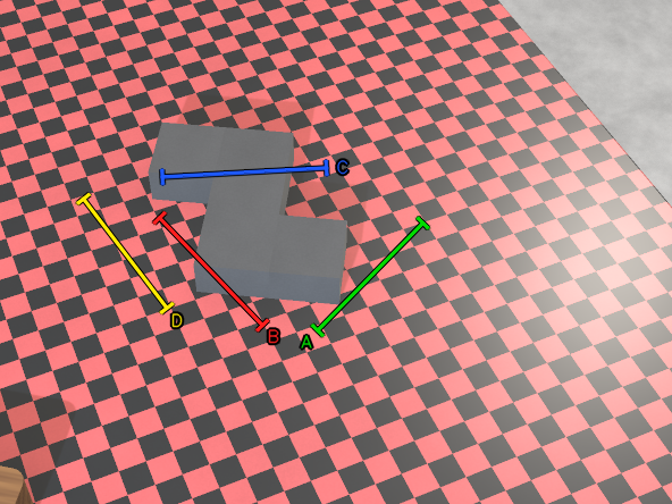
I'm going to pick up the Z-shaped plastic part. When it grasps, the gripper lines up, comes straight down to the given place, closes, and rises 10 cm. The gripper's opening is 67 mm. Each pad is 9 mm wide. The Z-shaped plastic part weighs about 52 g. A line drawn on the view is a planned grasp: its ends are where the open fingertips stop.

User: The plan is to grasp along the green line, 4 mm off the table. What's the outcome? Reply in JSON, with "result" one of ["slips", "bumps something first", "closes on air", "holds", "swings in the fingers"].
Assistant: {"result": "slips"}
